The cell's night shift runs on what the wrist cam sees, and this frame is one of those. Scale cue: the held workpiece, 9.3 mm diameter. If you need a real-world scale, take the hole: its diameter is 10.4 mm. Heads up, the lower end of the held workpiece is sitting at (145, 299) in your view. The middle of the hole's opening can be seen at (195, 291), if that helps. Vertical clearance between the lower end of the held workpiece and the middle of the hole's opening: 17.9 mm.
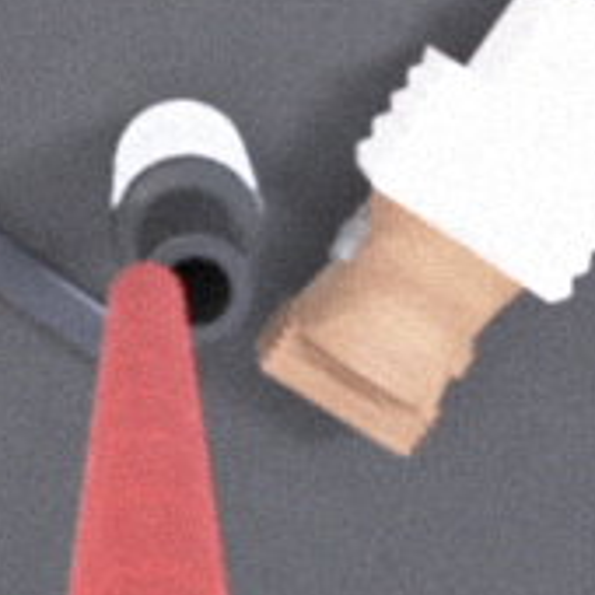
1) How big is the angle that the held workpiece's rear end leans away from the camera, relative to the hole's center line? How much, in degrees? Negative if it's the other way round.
-6
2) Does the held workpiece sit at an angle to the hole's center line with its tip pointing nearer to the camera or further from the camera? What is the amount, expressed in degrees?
Further, 6 degrees
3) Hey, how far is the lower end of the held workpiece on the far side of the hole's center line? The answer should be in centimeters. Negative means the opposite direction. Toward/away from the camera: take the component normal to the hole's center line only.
-0.4
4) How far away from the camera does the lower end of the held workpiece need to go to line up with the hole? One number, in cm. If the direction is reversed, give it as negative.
0.4
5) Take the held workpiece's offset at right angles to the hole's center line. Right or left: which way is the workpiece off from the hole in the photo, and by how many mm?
Left, 7 mm
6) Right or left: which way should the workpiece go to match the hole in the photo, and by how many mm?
Right, 7 mm
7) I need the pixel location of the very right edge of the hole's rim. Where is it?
(232, 289)
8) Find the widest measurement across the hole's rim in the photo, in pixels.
74 px
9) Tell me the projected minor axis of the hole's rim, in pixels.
71 px
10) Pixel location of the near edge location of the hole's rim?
(193, 255)
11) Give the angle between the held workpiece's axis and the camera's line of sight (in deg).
10 degrees
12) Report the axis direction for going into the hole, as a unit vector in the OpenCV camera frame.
[-0.02, -0.32, 0.95]
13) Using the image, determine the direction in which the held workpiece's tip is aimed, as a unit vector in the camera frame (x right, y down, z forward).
[-0.02, -0.21, 0.98]
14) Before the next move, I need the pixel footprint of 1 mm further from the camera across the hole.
6.9
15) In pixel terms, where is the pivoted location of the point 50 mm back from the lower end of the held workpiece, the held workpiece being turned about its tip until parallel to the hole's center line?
(146, 439)
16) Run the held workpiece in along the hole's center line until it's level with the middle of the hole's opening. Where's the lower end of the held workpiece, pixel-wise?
(145, 264)
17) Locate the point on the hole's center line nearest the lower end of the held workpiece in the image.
(200, 329)
